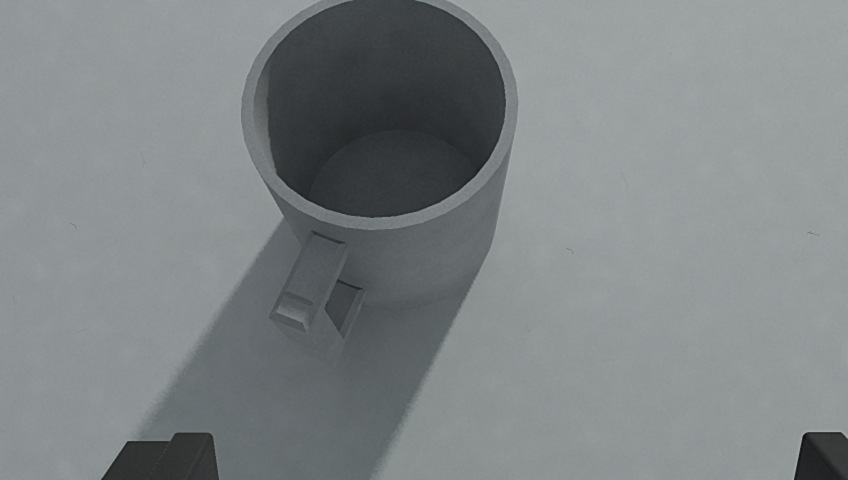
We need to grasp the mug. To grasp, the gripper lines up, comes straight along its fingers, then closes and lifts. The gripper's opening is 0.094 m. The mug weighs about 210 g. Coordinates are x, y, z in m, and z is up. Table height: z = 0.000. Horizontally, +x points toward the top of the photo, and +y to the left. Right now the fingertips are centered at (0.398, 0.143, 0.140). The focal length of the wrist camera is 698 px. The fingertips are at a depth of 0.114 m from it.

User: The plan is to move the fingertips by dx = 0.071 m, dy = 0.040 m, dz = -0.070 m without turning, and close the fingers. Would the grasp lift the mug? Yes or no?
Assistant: Yes

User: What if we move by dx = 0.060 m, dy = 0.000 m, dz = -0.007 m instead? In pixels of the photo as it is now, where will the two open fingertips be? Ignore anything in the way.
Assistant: (259, 162) and (722, 157)

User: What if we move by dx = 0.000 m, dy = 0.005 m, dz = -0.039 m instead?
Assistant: (248, 476) and (683, 476)

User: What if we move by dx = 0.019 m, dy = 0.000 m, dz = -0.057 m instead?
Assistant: (293, 396) and (669, 395)
